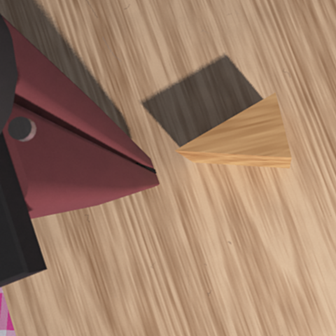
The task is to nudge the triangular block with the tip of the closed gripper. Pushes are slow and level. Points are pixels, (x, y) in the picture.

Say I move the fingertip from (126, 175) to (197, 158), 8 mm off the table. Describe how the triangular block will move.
It slides along with almost no turn.
